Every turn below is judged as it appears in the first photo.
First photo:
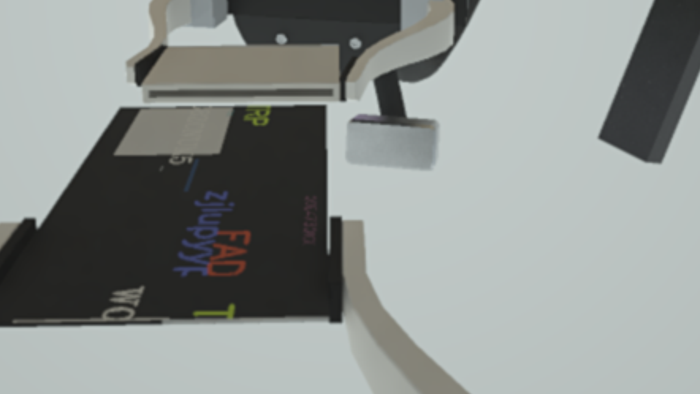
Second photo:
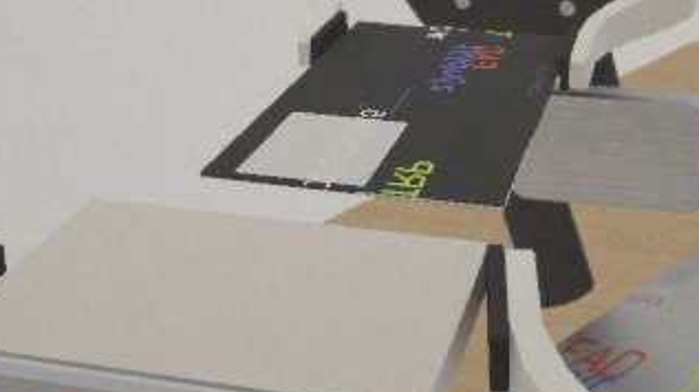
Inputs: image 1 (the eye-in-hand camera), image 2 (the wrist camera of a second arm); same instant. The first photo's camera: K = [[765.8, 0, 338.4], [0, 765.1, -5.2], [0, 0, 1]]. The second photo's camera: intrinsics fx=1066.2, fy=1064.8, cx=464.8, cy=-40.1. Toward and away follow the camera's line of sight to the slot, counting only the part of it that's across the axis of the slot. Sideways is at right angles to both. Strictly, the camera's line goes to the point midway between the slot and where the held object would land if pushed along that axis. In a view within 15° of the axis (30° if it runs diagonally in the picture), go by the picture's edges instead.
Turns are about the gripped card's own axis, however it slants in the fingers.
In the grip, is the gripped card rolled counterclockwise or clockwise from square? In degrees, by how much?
0.0°
